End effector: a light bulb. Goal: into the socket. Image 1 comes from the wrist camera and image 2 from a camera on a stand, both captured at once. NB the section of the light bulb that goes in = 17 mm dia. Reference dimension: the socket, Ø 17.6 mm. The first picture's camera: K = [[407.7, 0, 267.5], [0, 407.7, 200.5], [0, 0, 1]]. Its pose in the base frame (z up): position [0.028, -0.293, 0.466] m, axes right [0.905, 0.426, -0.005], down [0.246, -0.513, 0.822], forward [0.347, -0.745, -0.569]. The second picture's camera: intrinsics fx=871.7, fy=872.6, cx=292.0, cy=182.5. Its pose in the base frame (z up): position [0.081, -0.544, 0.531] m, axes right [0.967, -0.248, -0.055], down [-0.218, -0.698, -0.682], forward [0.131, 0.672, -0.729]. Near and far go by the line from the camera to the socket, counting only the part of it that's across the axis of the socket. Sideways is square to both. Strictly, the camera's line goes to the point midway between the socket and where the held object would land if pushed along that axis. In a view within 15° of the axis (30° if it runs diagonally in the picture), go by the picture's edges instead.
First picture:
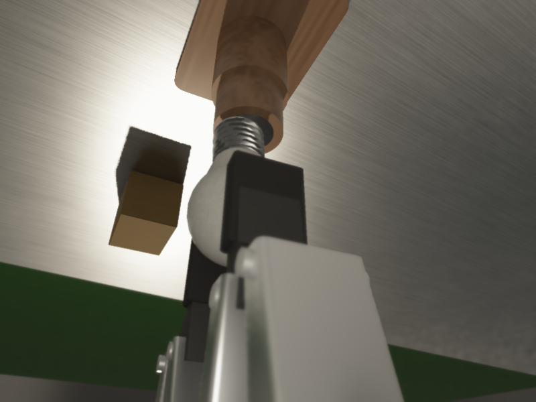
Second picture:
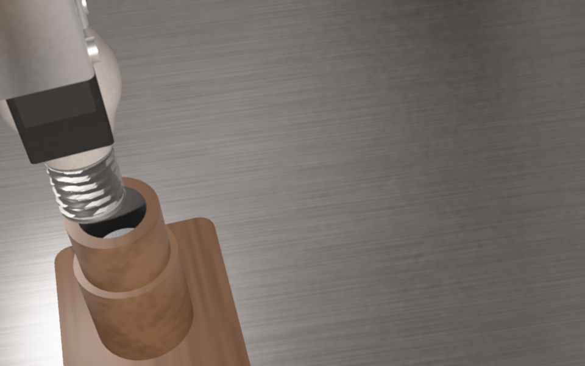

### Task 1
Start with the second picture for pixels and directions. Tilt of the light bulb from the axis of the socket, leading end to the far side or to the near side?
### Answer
near side
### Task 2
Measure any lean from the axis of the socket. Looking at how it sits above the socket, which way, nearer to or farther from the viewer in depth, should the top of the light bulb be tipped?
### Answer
Toward the viewer
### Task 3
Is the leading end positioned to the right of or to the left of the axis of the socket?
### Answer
left
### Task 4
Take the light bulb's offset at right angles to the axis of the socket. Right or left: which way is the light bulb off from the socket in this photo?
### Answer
It's off to the left.
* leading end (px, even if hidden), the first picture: (238, 135)
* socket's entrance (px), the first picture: (248, 132)
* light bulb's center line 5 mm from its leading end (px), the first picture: (238, 145)
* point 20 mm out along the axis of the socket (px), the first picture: (246, 179)
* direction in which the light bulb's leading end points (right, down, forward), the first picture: [-0.07, -0.72, 0.69]
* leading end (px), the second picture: (94, 203)
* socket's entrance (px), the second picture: (112, 211)
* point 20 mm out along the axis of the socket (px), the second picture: (94, 155)
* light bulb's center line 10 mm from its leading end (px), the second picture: (84, 172)
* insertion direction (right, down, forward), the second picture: [0.06, 0.68, 0.73]
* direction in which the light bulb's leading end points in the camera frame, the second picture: [0.10, 0.79, 0.60]
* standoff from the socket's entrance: 3.5 mm
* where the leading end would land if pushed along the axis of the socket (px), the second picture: (97, 213)
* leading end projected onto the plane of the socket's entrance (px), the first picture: (238, 128)
